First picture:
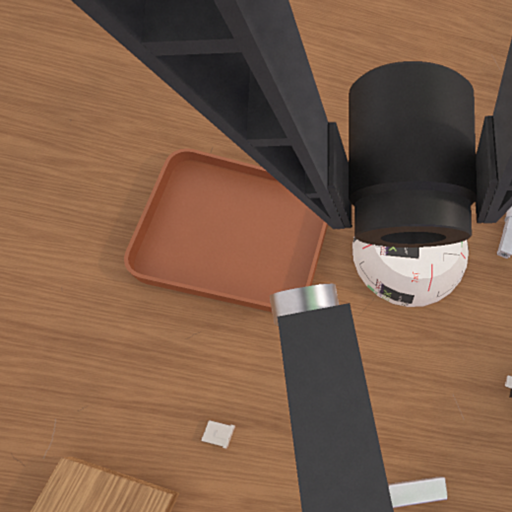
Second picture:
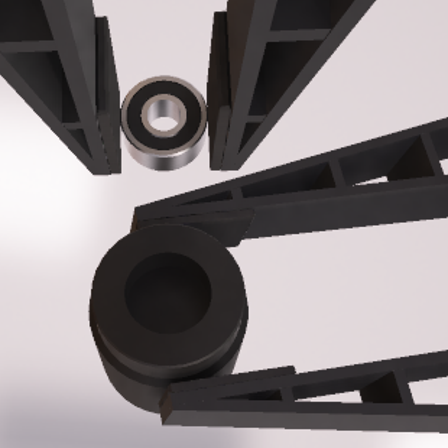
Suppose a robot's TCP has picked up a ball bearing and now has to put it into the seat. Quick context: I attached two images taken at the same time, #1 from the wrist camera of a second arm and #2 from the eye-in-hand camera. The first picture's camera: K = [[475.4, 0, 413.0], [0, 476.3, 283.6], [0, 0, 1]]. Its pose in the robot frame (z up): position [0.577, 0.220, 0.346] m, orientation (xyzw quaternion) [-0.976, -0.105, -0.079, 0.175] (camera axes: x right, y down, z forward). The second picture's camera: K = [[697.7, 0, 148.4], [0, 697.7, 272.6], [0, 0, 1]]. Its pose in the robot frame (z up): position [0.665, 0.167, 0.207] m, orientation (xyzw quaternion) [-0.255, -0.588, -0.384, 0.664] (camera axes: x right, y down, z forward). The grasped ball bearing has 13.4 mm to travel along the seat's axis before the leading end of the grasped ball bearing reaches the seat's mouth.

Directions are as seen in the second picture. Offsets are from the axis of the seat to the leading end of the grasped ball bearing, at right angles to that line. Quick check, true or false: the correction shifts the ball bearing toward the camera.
True

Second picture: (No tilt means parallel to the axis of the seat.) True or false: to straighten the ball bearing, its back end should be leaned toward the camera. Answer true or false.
false
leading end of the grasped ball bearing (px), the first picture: (302, 290)
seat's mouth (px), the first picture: (413, 238)
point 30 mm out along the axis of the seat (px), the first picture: (415, 355)
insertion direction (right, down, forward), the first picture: [-0.01, -1.00, 0.09]
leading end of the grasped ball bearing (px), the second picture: (164, 131)
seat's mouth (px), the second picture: (167, 292)
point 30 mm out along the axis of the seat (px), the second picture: (166, 223)
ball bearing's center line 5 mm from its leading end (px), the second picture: (164, 120)
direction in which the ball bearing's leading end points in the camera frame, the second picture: [0.03, 0.21, 0.98]
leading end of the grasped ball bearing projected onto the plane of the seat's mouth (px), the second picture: (165, 167)
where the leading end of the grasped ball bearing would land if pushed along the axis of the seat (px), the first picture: (303, 236)

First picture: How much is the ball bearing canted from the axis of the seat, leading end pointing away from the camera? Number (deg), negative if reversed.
-0.8

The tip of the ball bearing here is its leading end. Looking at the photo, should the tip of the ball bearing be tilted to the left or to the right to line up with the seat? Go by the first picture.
To the right.

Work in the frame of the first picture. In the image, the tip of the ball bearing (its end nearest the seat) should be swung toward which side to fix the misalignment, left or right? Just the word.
right
